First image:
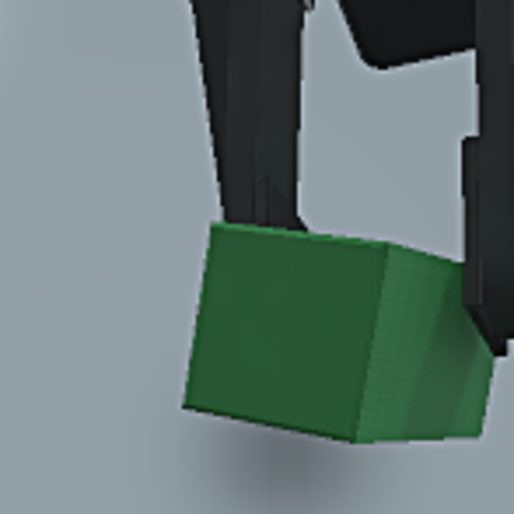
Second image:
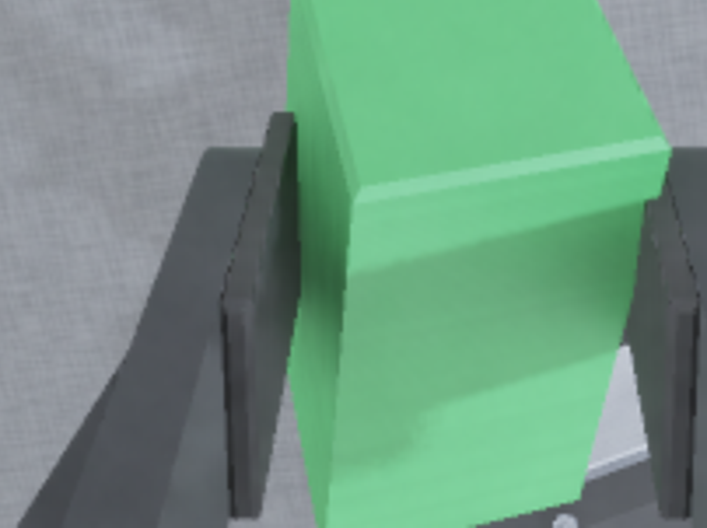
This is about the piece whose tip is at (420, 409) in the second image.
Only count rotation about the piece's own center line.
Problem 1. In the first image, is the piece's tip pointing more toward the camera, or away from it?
Toward

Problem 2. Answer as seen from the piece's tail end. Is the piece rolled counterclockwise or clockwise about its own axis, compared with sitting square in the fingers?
Counterclockwise

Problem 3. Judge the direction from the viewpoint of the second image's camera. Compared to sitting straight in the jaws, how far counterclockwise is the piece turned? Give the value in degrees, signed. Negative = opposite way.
+16

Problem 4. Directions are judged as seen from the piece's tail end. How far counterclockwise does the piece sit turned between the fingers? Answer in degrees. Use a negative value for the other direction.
+16
